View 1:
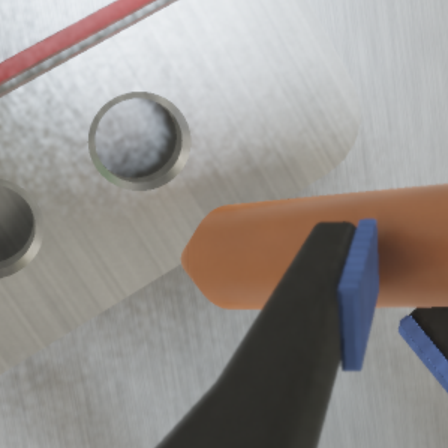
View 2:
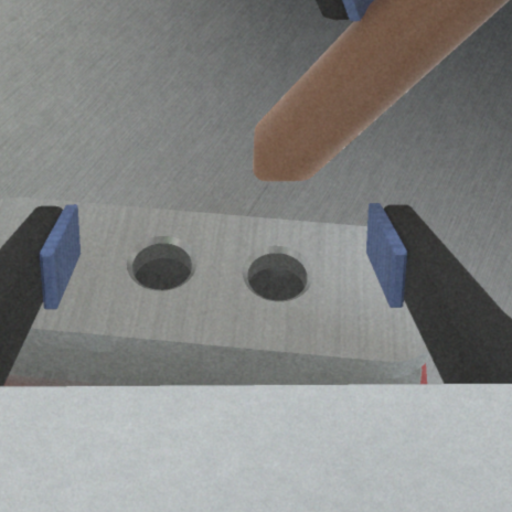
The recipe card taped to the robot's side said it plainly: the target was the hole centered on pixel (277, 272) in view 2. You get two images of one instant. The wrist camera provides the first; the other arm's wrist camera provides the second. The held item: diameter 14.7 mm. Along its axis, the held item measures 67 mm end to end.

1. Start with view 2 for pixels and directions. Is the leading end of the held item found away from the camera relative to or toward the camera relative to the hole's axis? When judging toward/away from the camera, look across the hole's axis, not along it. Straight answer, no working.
Toward

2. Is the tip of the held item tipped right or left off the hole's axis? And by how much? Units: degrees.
30° left

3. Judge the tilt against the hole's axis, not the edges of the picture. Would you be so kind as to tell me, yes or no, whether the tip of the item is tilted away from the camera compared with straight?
Yes
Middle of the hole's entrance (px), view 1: [140, 141]
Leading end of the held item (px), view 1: [193, 259]
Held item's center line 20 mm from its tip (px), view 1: [287, 254]
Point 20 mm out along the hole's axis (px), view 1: [158, 155]
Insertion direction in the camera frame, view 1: [-0.41, -0.16, 0.90]
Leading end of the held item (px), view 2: [262, 172]
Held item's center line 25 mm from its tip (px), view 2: [336, 99]
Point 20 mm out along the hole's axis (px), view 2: [282, 219]
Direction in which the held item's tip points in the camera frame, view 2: [-0.50, 0.50, 0.71]
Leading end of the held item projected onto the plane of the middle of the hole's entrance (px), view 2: [253, 306]
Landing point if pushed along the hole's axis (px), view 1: [146, 208]

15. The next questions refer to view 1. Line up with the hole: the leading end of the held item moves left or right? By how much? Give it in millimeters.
0.5 mm left

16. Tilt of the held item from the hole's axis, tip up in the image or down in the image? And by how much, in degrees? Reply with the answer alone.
10° down

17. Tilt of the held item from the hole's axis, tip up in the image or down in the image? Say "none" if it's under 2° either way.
Down
